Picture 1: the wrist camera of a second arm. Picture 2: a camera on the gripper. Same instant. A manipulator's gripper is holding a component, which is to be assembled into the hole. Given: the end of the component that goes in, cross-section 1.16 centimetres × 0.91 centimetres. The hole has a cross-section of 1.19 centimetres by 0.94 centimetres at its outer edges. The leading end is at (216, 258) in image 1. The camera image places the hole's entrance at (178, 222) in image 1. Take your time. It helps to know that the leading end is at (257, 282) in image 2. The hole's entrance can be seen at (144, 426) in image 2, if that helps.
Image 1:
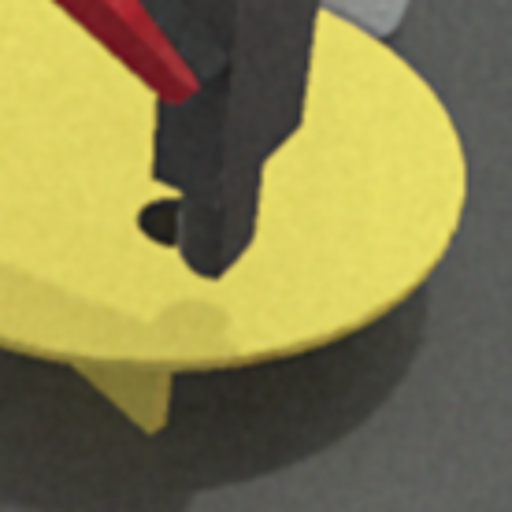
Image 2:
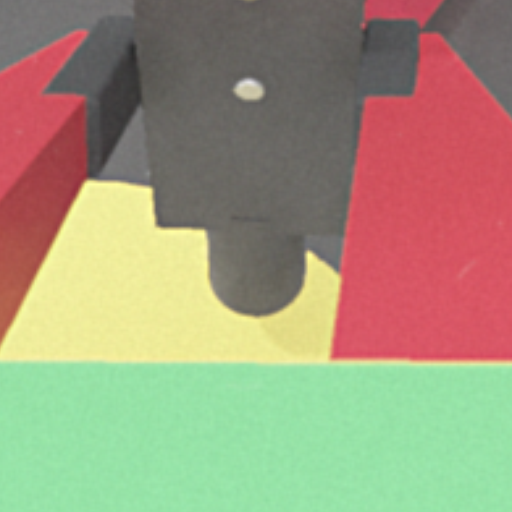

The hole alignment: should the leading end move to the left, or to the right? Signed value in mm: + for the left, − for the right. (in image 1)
6.3

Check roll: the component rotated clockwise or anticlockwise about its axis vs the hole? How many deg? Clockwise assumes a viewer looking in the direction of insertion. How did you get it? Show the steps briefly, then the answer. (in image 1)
Across its leading end, its midline runs from (194, 248) to (238, 269)
Matched to the hole, that would run from (199, 245) to (234, 272)
So it's rolled about 14° anticlockwise
Answer: 14° anticlockwise

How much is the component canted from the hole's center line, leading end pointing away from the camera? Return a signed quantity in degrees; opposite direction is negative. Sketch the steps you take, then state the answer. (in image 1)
Leading end at (216, 258)
30 mm back along its center line: (233, 91)
If it were straight, that would be at (244, 85)
The difference has a component of 6.5 px nearer to the camera
At about 4.43 px/mm, that's 6.5 / 4.43 = 1.5 mm
Its top leans asin(1.5 / 30) = 3° that way, so its leading end points further from the camera
Answer: 3

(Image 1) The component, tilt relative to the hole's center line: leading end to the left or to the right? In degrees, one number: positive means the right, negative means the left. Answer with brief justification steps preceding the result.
Leading end at (216, 258)
30 mm back along its center line: (233, 91)
If it were straight, that would be at (244, 85)
The difference has a component of 10.2 px to the left
At about 7.86 px/mm, that's 10.2 / 7.86 = 1.3 mm
Its top leans asin(1.3 / 30) = 2° that way, so its leading end points to the right
Answer: 2

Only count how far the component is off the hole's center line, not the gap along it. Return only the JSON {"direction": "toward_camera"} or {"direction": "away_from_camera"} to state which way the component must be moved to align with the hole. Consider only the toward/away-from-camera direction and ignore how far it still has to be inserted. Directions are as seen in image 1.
{"direction": "away_from_camera"}
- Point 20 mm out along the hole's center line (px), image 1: (192, 117)
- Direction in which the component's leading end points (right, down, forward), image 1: [0.10, 0.70, 0.71]
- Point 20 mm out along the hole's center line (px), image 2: (122, 340)
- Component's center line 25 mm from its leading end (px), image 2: (255, 163)
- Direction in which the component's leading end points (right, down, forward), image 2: [-0.06, 0.68, 0.73]
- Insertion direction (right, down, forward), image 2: [0.00, 0.70, 0.72]
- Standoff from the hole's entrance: 8.8 mm
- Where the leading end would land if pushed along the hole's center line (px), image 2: (262, 320)
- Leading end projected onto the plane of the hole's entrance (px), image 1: (209, 303)

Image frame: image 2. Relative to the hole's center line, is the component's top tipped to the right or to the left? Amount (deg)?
3° right

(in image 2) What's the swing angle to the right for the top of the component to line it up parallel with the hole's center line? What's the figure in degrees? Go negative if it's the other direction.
-3
